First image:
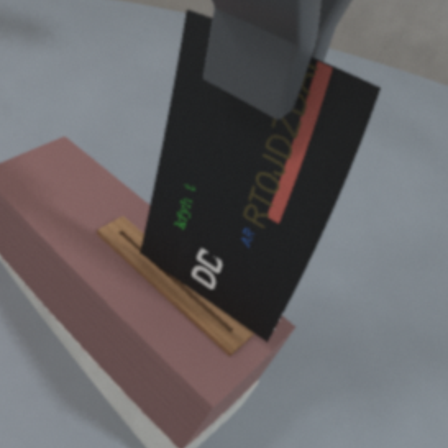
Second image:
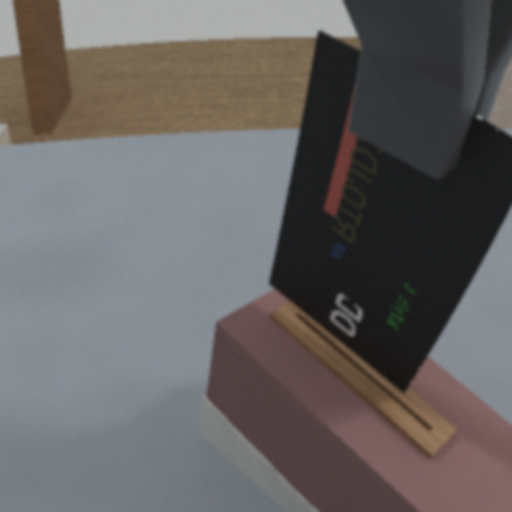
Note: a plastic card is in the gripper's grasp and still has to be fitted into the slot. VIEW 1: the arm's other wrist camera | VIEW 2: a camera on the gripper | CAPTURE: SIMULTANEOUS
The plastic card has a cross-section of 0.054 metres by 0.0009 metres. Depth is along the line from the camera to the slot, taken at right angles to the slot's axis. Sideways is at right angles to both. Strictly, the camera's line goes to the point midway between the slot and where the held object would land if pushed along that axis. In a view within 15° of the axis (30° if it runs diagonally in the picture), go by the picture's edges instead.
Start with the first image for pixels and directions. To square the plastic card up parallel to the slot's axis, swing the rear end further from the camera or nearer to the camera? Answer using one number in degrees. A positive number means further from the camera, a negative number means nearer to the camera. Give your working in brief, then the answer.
If it were straight, the plastic card would be seen about 40° from end-on
It's seen about 45° from end-on
Its rear end leans 45 - 40 = 5° further from the camera, so its tip points nearer to the camera
=> -5
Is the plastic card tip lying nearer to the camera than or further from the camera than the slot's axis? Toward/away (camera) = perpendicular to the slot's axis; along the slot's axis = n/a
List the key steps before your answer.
The first image: tip at (201, 295), slot at (173, 278)
The second image: tip at (334, 336), slot at (361, 369)
Let g be the gap along the axis, d the offset away from the first image's camera, and s the offset to the right in the first image
s ≈ 10.9 mm
In the first image it looks -2.5 mm out along the axis: 0.65 g + 0.76 d - 0.04 s = -2.5
In the second image it looks 5.9 mm out along the axis: 0.67 g - 0.74 d - 0.05 s = 5.9
Solving: g = 3.4 mm, d = -5.6 mm
=> Nearer
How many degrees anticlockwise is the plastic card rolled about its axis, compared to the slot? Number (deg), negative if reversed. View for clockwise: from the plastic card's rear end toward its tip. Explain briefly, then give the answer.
Across its tip, its midline runs from (143, 255) to (264, 339)
Matched to the slot, that would run from (147, 252) to (260, 343)
So it's rolled about 5° anticlockwise
=> 5
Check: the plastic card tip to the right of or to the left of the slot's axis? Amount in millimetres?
Right, 10.9 mm
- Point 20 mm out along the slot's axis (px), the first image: (186, 239)
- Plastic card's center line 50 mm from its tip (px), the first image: (243, 168)
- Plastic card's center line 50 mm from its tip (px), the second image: (380, 213)
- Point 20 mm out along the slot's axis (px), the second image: (380, 323)
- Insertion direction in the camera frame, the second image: [-0.06, 0.75, 0.66]
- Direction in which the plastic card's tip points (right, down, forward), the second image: [-0.04, 0.68, 0.73]
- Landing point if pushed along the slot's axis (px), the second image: (332, 343)
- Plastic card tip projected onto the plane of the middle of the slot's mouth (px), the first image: (198, 301)
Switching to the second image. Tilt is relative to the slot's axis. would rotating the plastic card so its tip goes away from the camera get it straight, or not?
no
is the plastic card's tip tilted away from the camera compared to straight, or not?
yes
